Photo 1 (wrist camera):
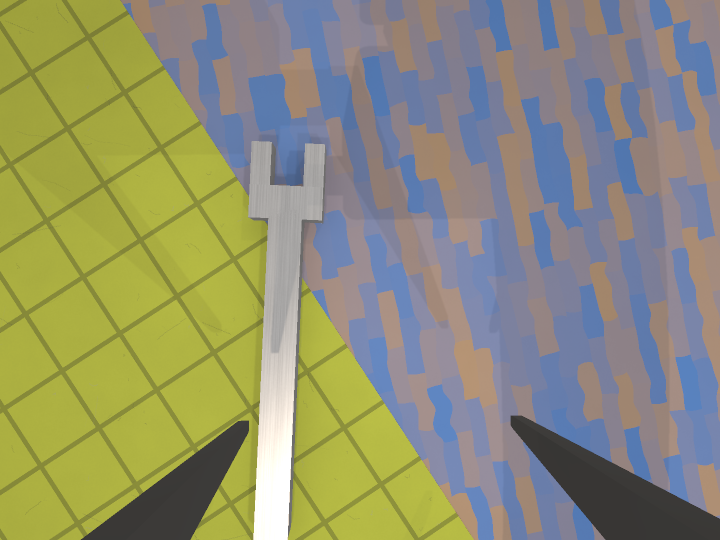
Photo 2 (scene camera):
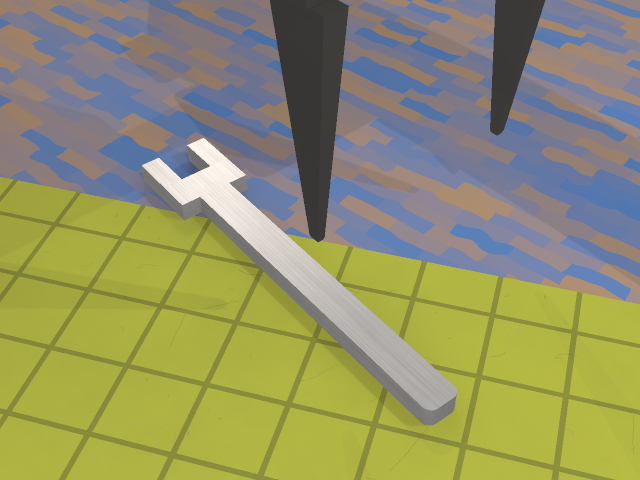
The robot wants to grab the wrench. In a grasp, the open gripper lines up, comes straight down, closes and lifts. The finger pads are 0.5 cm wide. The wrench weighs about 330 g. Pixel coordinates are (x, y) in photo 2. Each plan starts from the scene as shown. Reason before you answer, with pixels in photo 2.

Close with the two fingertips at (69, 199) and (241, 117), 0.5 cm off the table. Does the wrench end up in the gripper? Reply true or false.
Way in: clear.
Between the pads: nothing. They close 0.3 cm to the side of it.
Answer: false

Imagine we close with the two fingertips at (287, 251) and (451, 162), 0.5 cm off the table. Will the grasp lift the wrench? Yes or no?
Way in: a finger hits the wrench at (290, 246).
Answer: No
